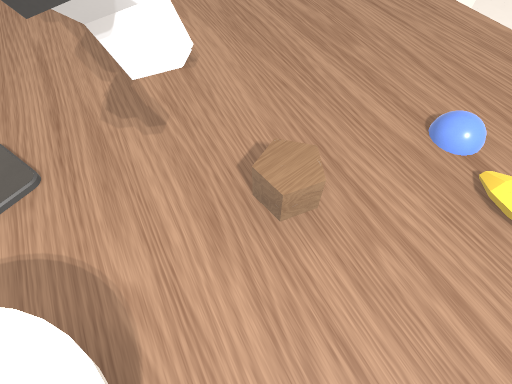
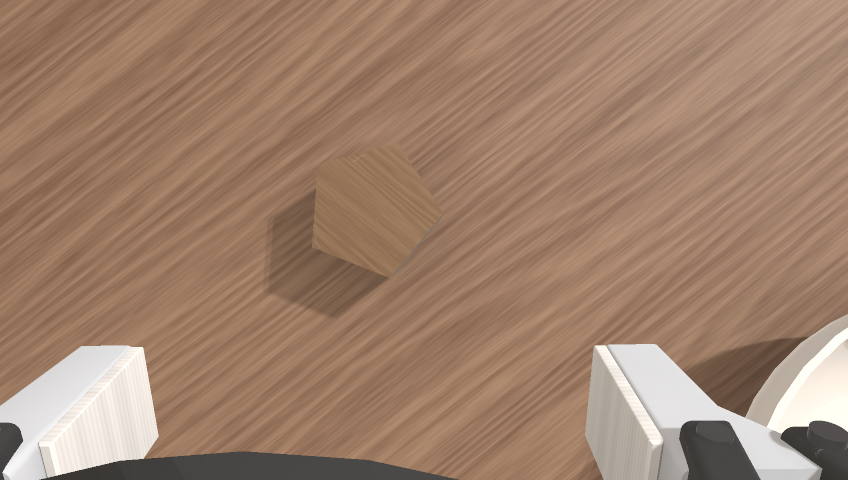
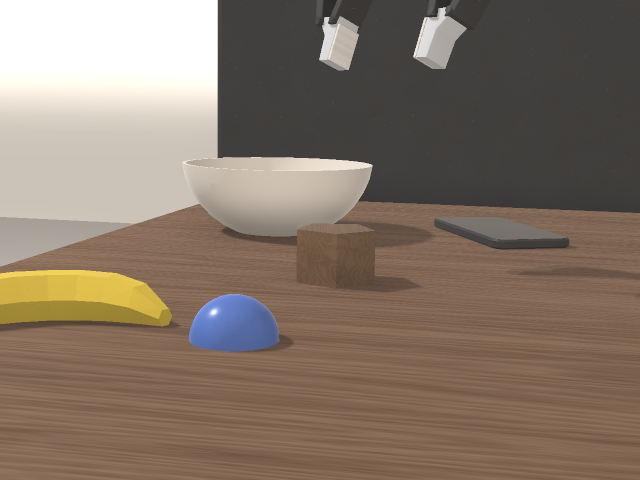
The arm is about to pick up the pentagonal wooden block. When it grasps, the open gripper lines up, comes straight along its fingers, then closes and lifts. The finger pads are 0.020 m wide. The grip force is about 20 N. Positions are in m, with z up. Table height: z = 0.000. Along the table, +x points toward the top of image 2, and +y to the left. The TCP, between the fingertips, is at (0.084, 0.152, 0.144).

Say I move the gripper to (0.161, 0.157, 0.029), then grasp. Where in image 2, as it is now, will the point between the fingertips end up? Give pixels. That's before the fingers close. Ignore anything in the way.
(386, 123)

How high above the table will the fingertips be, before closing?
0.029 m

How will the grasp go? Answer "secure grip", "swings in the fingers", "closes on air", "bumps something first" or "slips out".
slips out

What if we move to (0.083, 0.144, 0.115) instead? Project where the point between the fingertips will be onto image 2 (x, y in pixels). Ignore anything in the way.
(416, 368)

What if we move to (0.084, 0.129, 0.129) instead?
(486, 375)
